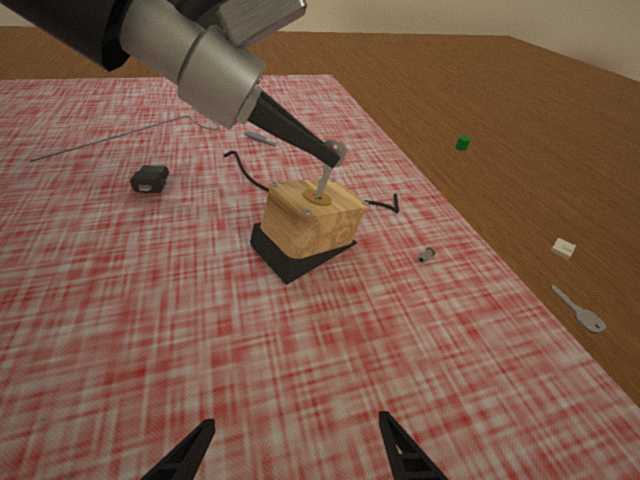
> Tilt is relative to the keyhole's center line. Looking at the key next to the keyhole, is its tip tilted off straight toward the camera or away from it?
Its tip is tilted off toward the camera.
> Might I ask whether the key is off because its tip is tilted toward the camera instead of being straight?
Yes
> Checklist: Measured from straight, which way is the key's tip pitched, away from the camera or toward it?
The tip is pitched 5° toward the camera.
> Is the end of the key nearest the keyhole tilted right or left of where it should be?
left
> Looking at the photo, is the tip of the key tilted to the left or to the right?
To the left.
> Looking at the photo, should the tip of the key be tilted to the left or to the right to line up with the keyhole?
To the right.
